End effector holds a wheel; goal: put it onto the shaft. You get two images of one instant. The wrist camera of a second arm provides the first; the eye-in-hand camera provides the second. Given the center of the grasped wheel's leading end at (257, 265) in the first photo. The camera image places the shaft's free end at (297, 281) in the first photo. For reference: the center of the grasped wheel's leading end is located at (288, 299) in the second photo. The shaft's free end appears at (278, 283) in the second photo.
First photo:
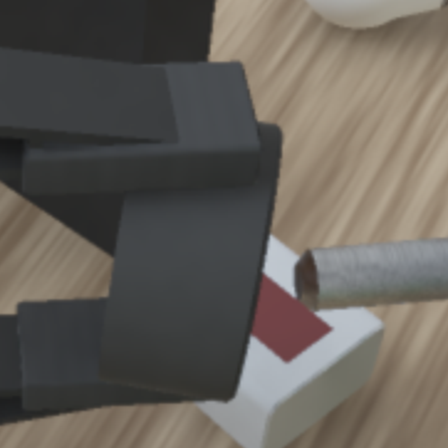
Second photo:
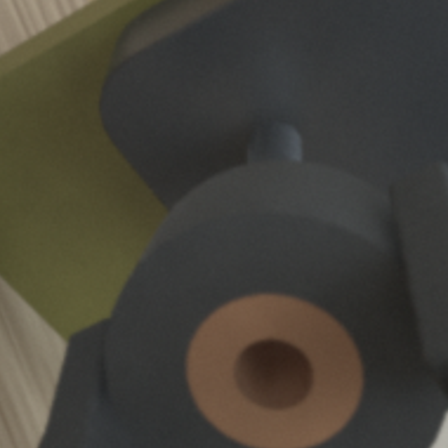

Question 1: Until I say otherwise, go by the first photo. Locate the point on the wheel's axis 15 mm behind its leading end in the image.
(145, 246)

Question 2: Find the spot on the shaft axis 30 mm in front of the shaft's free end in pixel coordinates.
(75, 300)

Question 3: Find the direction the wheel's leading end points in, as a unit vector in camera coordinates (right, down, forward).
[0.98, 0.17, -0.09]

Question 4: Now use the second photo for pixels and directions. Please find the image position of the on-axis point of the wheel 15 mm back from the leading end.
(276, 360)

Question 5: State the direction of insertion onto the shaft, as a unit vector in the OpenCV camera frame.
[0.01, -0.55, 0.84]

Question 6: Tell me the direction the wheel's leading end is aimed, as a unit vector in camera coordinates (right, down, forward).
[0.14, -0.29, 0.95]

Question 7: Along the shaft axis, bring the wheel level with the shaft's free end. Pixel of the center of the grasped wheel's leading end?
(287, 270)

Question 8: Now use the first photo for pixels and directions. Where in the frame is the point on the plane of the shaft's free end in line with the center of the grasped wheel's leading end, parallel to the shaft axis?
(297, 262)

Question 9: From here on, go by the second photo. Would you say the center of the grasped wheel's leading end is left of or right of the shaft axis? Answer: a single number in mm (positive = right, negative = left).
1.3

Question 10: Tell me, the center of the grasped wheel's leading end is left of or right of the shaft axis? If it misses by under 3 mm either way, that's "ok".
ok

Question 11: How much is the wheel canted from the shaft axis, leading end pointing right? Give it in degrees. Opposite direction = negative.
6.3

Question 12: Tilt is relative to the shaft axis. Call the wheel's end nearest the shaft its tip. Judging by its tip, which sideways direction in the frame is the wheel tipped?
Right

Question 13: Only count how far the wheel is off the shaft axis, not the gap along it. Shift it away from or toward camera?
Away

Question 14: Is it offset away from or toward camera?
Toward

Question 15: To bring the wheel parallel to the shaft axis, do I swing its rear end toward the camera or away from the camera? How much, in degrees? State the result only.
Away, 16.4°

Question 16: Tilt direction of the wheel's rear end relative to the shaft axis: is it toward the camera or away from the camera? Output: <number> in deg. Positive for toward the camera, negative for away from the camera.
16.4

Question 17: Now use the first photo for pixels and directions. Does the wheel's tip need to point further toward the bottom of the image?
No

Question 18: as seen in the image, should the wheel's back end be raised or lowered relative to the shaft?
it should be lowered.
